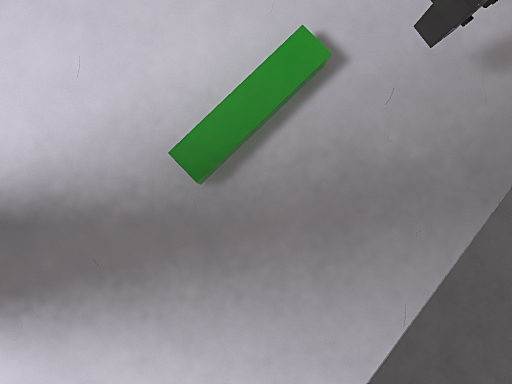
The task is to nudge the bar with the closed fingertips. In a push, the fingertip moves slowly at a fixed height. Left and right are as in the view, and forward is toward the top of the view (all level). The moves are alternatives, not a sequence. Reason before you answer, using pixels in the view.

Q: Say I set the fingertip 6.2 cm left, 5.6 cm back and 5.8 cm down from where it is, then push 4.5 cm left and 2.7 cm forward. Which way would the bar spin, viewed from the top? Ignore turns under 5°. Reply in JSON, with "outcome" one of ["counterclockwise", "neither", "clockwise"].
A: Center of mass: (250, 106)
Path: (300, 152) to (234, 113)
Looking along the push, its line passes 0.8 cm left of the center of mass.
Pushing on the left turns it clockwise.
Answer: {"outcome": "clockwise"}

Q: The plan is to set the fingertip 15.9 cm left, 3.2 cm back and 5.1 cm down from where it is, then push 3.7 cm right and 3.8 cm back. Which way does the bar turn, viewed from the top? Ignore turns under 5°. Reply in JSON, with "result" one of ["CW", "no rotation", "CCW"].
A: Center of mass: (250, 106)
Path: (155, 115) to (210, 172)
Looking along the push, its line passes 5.0 cm right of the center of mass.
Pushing on the right turns it counterclockwise.
Answer: {"result": "CCW"}

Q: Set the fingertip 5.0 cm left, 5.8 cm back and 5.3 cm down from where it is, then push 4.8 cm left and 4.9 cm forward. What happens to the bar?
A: Center of mass: (250, 106)
Path: (320, 154) to (248, 81)
Looking along the push, its line passes 1.1 cm right of the center of mass.
Pushing on the right turns it counterclockwise.
Answer: It slides, and turns counterclockwise by about 30° (seen from above).

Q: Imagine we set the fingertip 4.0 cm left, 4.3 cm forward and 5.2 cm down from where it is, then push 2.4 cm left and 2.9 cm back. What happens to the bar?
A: Center of mass: (250, 106)
Path: (334, 4) to (298, 47)
The line of the push goes through the center of mass.
That leaves almost no lever to turn it.
Answer: It slides along with almost no turn.

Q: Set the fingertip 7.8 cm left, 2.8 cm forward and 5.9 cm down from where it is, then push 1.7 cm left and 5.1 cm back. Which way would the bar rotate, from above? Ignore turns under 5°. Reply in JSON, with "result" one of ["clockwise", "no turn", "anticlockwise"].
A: Center of mass: (250, 106)
Path: (276, 31) to (251, 104)
The line of the push goes through the center of mass.
The fingertip meets that side 63° from head-on, so it slides along it, and the force ends up left of the center of mass.
That turns it clockwise.
Answer: {"result": "clockwise"}

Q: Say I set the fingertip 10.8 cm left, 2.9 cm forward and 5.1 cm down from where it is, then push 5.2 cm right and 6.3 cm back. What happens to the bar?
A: Center of mass: (250, 106)
Path: (232, 24) to (310, 117)
Looking along the push, its line passes 2.6 cm left of the center of mass.
Pushing on the left turns it clockwise.
Answer: It slides, and turns clockwise by about 45° (seen from above).
